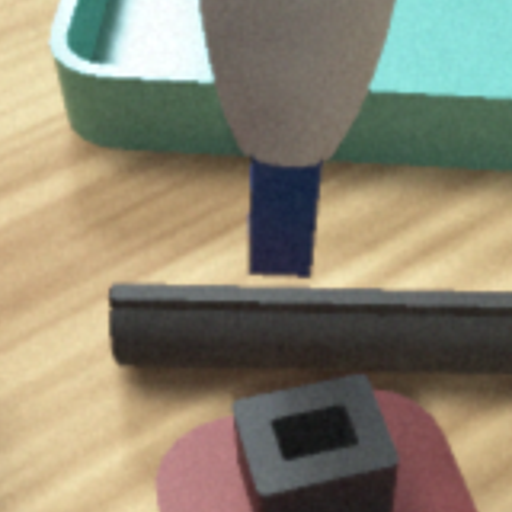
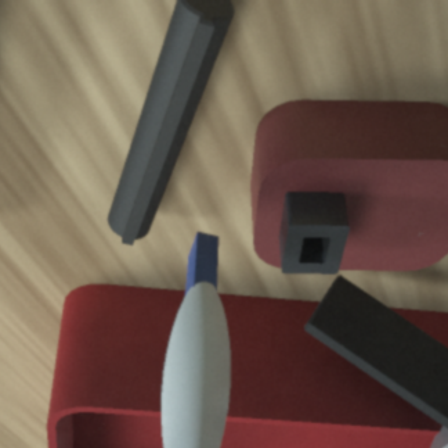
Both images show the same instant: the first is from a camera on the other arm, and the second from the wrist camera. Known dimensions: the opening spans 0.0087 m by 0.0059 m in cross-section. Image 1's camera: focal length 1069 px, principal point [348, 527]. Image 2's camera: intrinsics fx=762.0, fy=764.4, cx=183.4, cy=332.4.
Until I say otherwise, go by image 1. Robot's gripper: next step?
Swing the held insert's rear end 4 degrees to the left and 3 degrees toward the viewer, pivoting on its tip. Roll it 14 degrees anticlockwise, as seen from its rear end. Move the held insert 3.7 mm to the right and 24.4 mm toward the viewer. Then push it straight in.
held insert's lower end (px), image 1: [279, 263]
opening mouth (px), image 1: [314, 432]
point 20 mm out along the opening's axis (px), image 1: [314, 303]
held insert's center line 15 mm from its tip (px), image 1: [286, 156]
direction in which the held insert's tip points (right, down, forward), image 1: [-0.10, 0.57, 0.81]
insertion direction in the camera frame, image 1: [-0.03, 0.53, 0.85]
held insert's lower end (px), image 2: [203, 245]
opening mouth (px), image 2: [314, 250]
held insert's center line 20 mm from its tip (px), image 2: [199, 313]
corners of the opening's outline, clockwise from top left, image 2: [303, 236], [330, 237], [324, 263], [298, 263]
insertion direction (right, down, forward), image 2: [0.02, -0.81, 0.59]
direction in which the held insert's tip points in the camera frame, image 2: [0.05, -0.75, 0.65]
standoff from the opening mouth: 1.3 mm
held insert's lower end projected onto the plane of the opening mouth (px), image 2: [203, 241]
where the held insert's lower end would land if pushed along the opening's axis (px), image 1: [279, 271]
